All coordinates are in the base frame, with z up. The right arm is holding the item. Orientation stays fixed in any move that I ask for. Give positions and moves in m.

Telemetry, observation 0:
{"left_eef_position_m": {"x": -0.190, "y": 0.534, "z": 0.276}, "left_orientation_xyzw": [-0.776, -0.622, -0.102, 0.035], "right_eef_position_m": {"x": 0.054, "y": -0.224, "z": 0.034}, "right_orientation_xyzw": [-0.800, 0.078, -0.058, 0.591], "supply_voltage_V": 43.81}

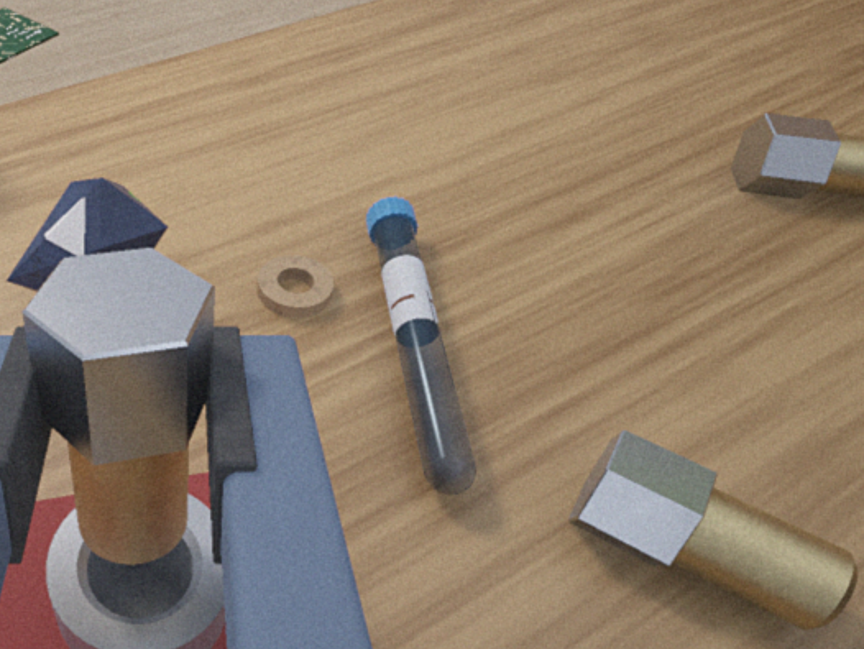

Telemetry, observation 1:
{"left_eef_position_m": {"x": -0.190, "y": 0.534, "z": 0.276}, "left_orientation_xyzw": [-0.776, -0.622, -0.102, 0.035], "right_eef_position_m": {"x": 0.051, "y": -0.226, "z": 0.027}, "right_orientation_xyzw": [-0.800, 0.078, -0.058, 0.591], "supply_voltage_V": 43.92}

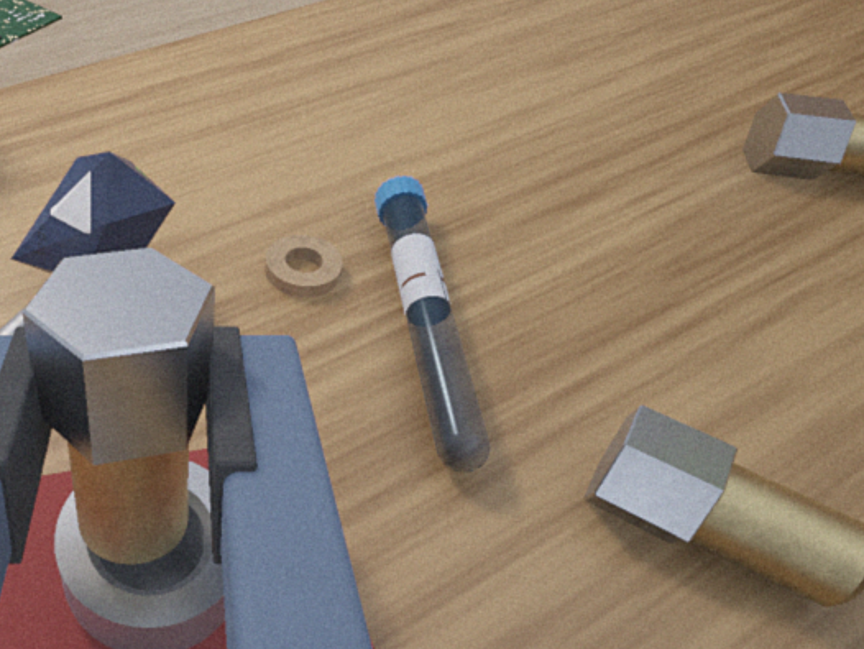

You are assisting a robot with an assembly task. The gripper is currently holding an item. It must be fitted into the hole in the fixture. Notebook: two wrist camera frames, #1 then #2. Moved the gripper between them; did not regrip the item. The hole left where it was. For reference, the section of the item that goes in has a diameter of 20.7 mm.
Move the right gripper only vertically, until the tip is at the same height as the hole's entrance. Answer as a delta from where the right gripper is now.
{"x": 0.000, "y": 0.000, "z": -0.001}
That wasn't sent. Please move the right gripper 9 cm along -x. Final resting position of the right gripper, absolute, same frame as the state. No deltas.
{"x": -0.039, "y": -0.226, "z": 0.027}
